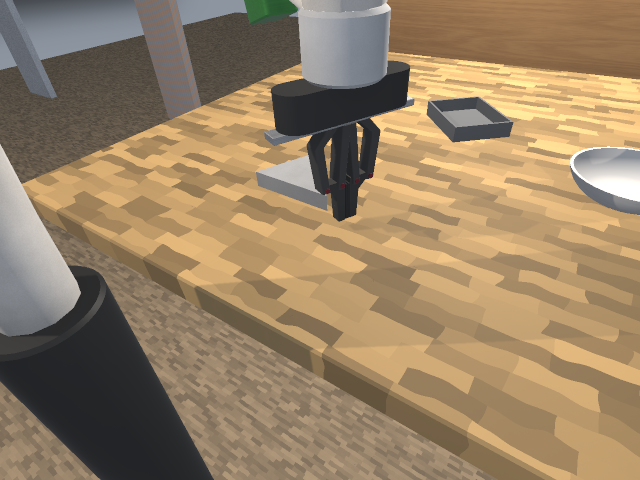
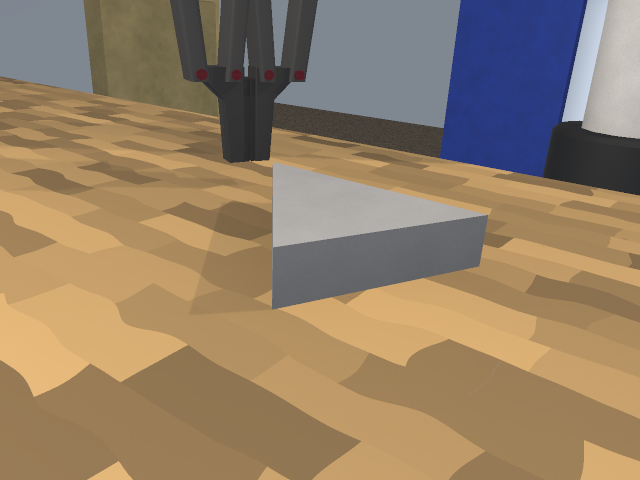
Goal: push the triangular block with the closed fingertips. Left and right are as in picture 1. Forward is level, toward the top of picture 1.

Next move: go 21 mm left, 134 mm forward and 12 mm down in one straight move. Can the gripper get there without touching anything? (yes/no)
no
